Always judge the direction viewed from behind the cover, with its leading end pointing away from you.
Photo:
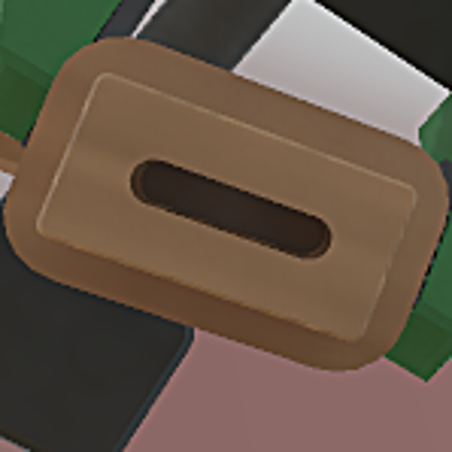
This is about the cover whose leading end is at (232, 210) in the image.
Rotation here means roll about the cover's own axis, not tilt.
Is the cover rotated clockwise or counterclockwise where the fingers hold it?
Clockwise
